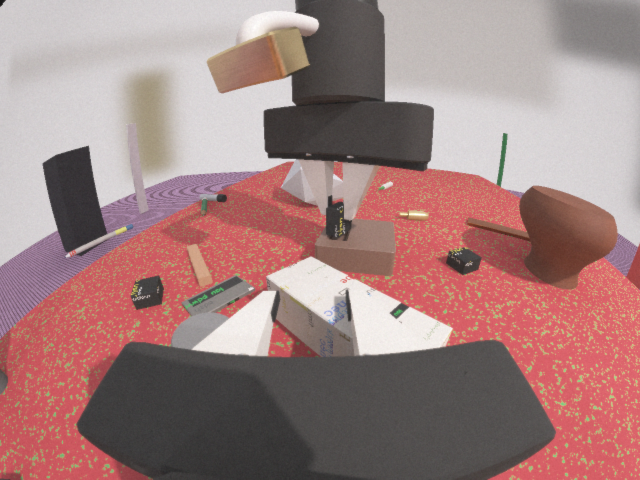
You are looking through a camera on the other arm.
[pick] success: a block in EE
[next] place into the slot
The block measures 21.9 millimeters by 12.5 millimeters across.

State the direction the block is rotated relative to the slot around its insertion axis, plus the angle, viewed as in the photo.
clockwise, 19°
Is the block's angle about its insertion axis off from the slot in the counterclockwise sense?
No.
